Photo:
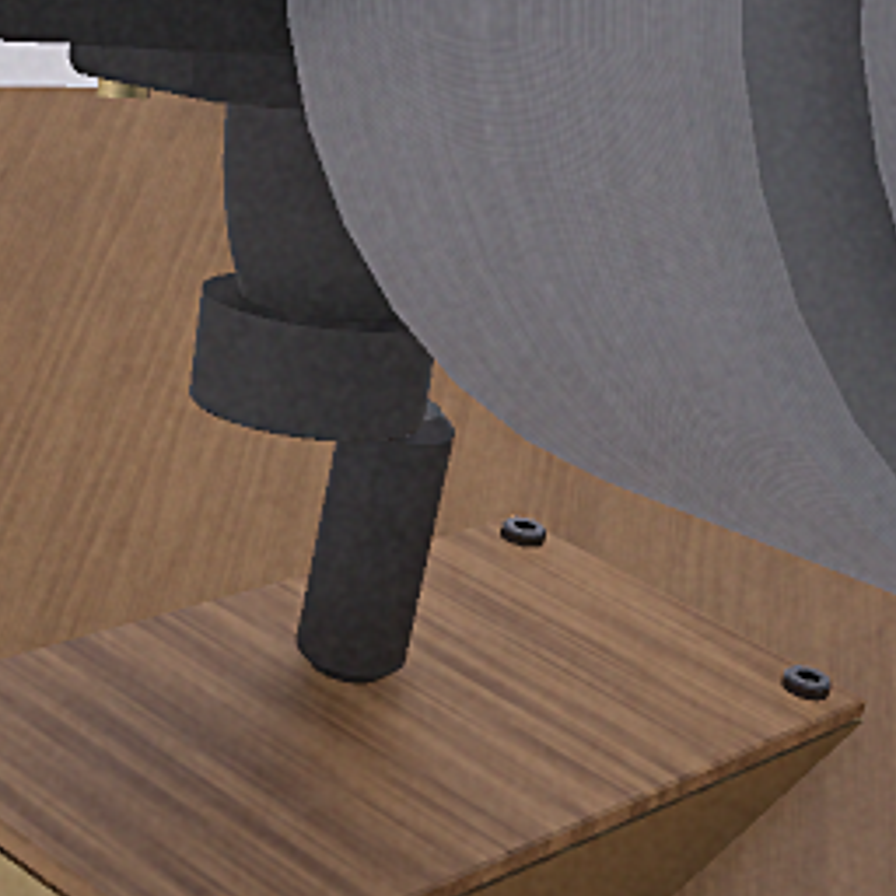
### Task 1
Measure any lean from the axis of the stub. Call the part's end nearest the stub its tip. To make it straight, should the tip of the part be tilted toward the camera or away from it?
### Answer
The tip should be tilted 6° away from the camera.

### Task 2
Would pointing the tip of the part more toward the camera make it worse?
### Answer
Yes

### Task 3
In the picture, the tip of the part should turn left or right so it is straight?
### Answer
left

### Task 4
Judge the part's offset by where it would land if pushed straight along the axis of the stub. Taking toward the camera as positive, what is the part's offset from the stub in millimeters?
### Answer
14 mm

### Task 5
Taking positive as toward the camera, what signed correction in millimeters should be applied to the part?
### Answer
-14 mm

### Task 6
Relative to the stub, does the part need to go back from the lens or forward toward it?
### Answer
Back from the lens, 14 mm.

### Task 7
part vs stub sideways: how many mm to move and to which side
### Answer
10 mm, right

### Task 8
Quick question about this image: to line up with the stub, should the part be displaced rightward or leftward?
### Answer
It should be displaced rightward.

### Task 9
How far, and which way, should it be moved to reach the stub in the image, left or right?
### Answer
10 mm right
